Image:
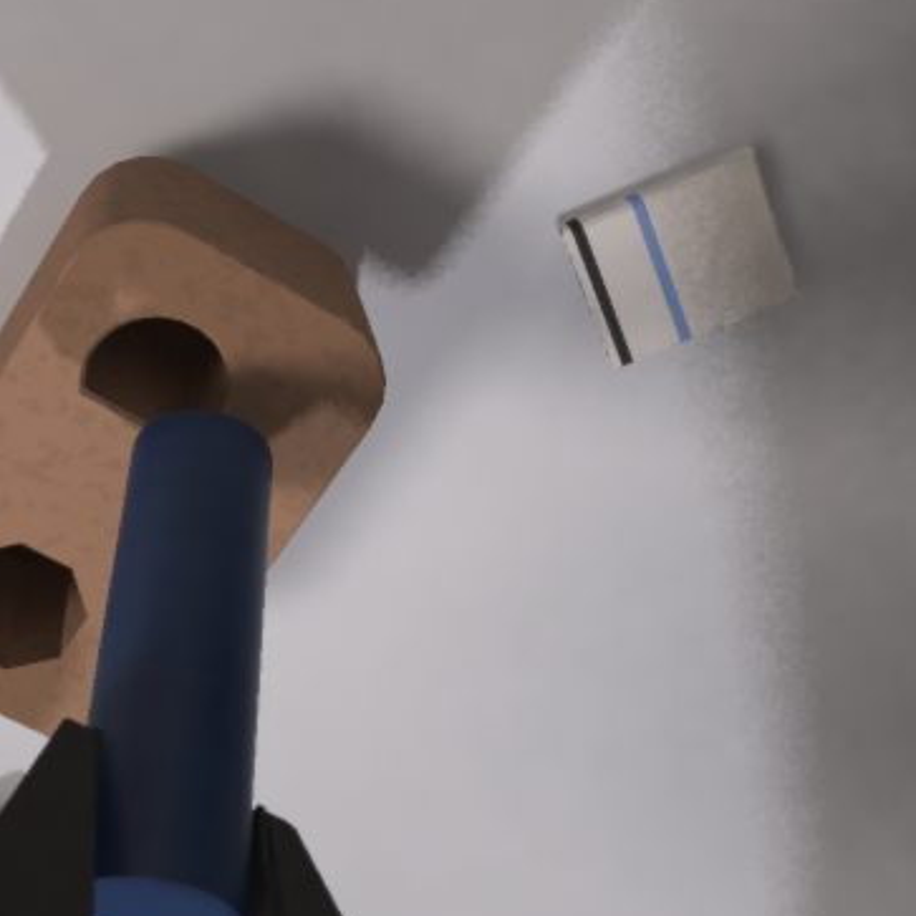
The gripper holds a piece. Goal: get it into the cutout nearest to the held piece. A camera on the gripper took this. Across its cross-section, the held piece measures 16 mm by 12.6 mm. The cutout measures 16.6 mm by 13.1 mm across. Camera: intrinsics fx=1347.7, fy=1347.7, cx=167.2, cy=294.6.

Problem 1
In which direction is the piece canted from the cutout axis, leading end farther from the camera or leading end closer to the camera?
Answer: closer

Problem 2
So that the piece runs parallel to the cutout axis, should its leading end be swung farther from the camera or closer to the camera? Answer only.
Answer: farther

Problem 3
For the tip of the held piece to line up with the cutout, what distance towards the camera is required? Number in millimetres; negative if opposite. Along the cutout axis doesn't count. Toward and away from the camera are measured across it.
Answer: +7

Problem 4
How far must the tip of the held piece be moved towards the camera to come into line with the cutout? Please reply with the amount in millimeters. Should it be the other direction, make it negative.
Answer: +7

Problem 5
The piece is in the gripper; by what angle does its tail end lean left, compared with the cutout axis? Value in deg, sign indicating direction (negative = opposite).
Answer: +6

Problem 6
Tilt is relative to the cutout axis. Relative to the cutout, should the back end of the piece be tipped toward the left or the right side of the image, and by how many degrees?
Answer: Toward the right side, 6 degrees

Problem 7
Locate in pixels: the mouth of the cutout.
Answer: (156, 385)

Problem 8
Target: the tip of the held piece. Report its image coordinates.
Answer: (202, 459)

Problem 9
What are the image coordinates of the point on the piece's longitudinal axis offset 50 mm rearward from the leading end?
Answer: (153, 894)

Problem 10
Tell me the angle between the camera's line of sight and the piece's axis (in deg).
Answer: 48 degrees

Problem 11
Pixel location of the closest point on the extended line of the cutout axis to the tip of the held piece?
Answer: (156, 404)

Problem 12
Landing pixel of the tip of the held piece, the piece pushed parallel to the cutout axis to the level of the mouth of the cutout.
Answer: (201, 439)
